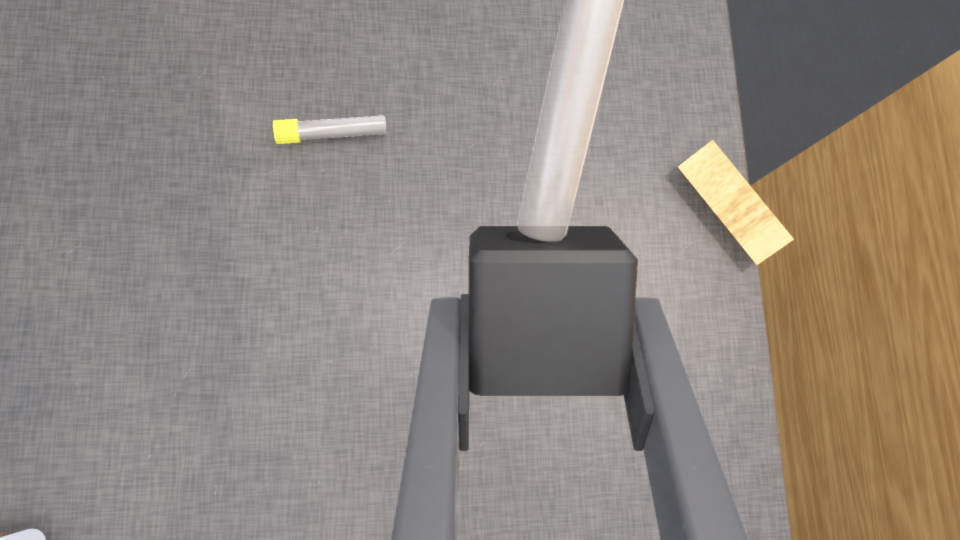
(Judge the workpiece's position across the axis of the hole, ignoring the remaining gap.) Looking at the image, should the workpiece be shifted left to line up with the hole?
Yes
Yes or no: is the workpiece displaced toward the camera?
Yes
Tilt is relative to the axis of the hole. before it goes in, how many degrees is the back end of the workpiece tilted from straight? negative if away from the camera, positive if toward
+6.8°
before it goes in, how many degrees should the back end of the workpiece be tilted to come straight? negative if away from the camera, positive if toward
-6.8°
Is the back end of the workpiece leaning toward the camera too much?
Yes
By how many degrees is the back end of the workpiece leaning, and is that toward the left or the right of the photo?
10.8°, toward the right.
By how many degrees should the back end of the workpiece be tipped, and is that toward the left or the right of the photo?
10.8°, toward the left.
